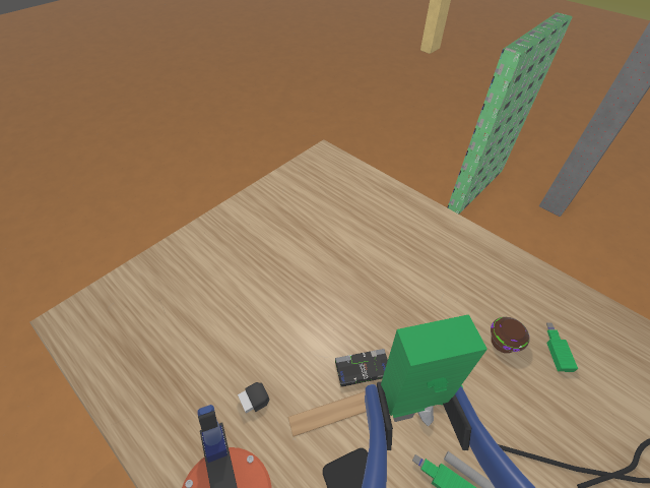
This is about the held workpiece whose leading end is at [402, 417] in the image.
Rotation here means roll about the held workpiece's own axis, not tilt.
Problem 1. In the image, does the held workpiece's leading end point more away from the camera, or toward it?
Away
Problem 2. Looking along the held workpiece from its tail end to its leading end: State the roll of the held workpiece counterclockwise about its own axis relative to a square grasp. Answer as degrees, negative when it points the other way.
13
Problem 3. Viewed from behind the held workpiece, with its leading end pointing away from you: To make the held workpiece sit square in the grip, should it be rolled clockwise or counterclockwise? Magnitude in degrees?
Clockwise, 13 degrees
